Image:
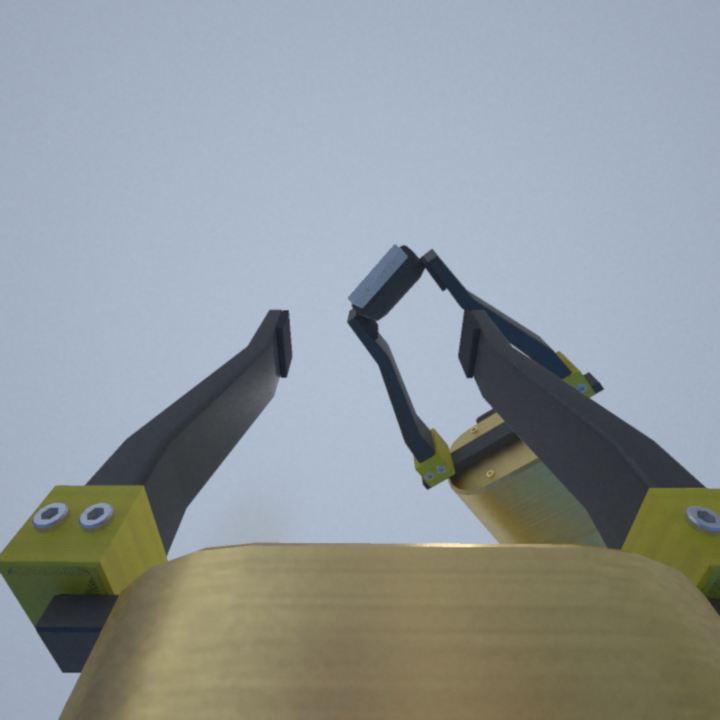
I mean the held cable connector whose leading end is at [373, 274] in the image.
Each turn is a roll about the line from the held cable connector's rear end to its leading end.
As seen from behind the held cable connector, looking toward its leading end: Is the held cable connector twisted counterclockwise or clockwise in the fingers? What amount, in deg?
12 deg clockwise
